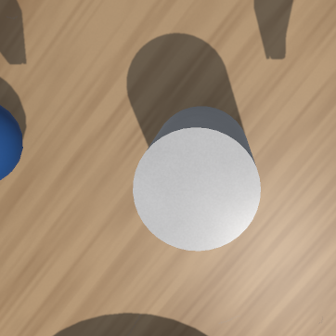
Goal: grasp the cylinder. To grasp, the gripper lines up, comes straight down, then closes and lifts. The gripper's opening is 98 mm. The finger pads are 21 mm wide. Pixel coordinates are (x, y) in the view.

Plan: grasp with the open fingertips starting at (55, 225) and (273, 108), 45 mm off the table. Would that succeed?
Yes.
